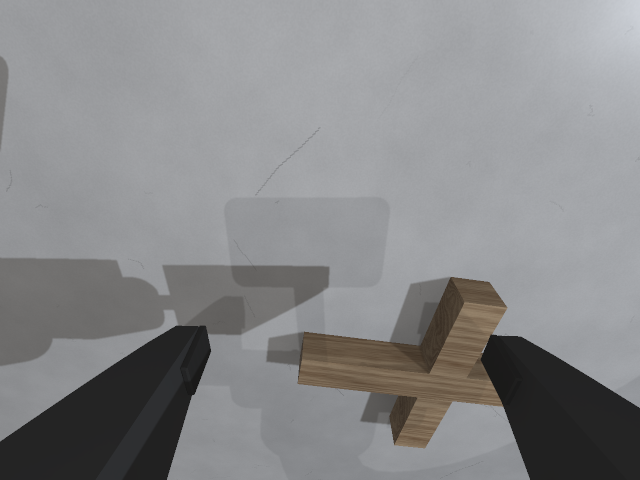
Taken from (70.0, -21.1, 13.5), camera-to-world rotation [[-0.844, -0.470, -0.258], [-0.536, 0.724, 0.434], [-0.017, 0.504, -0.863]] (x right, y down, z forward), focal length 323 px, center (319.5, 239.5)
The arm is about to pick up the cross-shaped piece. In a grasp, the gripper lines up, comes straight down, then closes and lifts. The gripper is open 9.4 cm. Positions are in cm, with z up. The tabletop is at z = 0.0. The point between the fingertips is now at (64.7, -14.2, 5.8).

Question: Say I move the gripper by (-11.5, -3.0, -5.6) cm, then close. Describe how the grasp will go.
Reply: A finger hits the cross-shaped piece on the way in.

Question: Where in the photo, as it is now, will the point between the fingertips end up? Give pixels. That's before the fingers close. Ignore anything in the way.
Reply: (547, 311)

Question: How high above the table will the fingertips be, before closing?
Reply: 0.2 cm

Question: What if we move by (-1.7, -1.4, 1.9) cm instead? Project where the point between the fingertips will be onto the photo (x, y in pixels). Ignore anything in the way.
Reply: (429, 388)

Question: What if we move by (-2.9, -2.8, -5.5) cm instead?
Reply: (424, 240)
